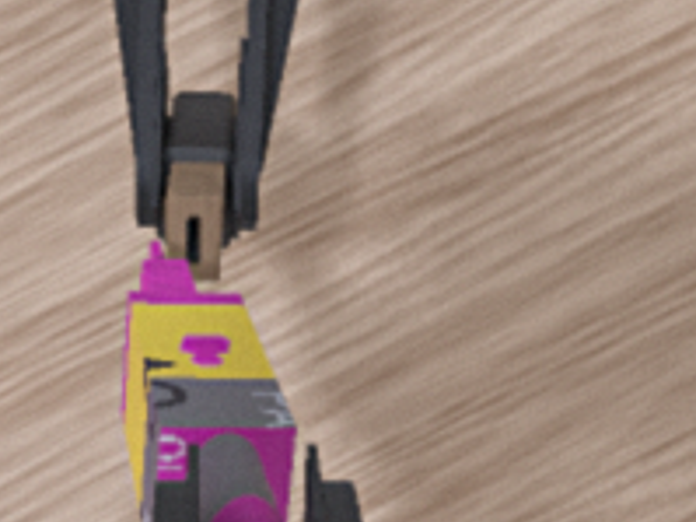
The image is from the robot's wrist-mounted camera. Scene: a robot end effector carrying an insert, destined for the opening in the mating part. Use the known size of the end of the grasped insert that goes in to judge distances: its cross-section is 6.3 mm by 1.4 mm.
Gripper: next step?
Swing the insert's back end 8.9° to the left and 5.9° further from the camera, pivoting on its leading end. Twist it 3.3° anticlockwise, as seen from its back end. Shift the insert 4.7 mm to the right. Then guide it straight in.
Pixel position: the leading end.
(152, 261)
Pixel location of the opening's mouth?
(193, 240)
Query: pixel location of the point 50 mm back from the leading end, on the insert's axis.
(207, 447)
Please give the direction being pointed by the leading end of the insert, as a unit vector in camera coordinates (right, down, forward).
[-0.13, -0.35, 0.93]
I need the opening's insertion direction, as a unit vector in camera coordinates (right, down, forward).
[0.04, -0.43, 0.90]
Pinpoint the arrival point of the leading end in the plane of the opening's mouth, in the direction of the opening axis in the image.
(157, 232)
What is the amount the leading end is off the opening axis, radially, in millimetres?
4.8 mm
